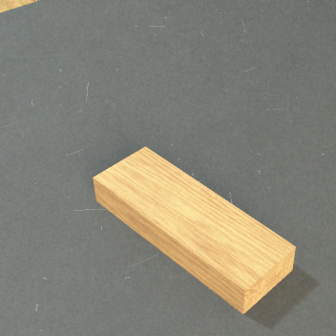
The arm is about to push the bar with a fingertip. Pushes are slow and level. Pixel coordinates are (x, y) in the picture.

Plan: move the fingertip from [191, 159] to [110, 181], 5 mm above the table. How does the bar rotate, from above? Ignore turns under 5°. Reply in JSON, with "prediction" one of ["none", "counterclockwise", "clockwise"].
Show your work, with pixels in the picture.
In the picture, it goes mostly left.
The center of mass is at [189, 222]. Projected to the push's height, it's at [189, 228].
The push's line passes above the center of mass.
Pushing left, above the center of mass, turns it counterclockwise.
Answer: {"prediction": "counterclockwise"}
